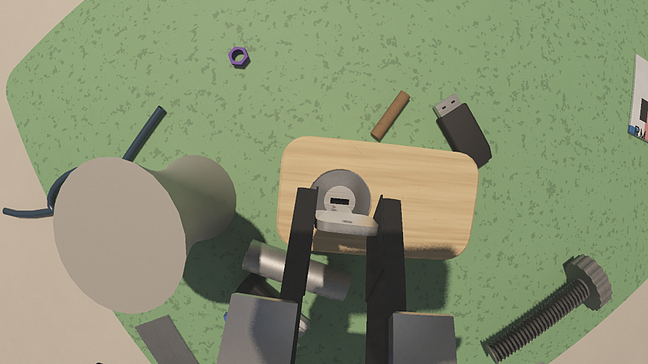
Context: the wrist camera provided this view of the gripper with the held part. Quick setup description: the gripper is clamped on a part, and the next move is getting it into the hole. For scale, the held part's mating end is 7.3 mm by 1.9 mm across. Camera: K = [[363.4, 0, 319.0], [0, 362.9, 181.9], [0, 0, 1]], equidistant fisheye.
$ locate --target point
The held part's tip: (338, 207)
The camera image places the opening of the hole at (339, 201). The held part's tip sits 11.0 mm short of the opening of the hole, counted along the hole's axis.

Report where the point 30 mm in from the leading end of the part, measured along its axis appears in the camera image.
(345, 223)

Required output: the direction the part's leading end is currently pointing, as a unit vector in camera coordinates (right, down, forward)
[-0.02, -0.10, 0.99]

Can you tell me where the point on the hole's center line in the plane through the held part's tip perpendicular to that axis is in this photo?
(341, 206)

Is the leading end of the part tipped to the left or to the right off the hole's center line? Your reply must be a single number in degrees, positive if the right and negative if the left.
-1

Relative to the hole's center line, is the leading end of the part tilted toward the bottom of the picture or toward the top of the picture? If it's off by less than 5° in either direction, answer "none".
none

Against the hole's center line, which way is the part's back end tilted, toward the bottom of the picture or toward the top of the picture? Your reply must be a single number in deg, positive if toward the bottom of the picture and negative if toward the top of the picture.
-1

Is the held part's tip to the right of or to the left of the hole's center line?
Left

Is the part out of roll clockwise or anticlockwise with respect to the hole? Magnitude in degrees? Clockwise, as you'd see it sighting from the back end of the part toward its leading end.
Clockwise, 2°
